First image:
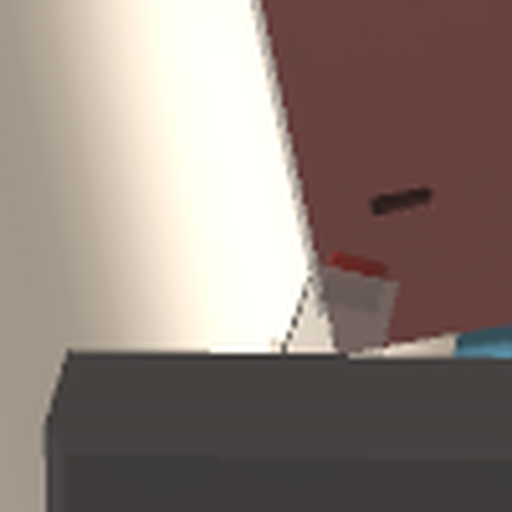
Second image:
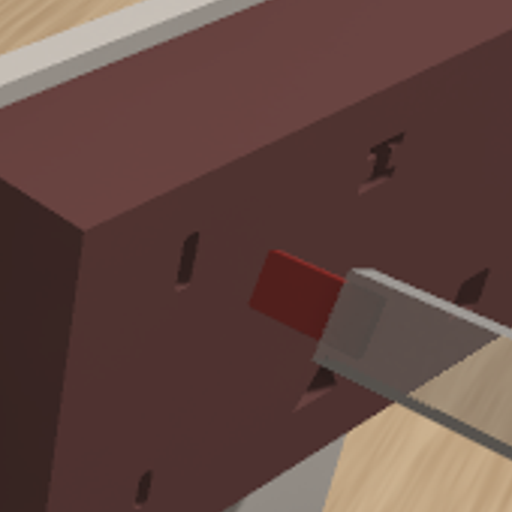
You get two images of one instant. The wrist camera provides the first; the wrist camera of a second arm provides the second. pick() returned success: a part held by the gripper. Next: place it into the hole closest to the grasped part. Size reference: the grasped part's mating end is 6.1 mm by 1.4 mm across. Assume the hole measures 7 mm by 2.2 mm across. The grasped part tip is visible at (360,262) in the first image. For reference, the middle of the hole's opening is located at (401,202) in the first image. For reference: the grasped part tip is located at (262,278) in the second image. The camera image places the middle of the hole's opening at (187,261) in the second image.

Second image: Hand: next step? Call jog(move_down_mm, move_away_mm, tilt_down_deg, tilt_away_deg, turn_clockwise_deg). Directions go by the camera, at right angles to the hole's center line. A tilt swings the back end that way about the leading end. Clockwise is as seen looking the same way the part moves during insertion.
jog(2.5, 5.3, 5, 4, -24)

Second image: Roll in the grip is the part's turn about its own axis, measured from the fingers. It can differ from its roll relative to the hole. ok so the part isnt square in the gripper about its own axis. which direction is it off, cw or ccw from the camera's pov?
cw

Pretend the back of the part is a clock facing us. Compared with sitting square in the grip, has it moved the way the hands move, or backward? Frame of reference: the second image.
It has moved the way the hands move, 11.8°.
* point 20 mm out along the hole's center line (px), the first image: (407,259)
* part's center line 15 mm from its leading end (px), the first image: (345,311)
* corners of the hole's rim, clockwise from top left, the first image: (369,198), (430,186), (434,205), (373,217)
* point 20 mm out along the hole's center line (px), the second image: (347,360)
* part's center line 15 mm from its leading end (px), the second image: (400,342)
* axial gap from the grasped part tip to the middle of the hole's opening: 10.6 mm
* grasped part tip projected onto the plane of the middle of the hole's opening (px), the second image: (178,227)
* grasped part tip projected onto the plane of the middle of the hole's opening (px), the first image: (359,232)

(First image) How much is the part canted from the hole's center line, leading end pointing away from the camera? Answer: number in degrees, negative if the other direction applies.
-0.1
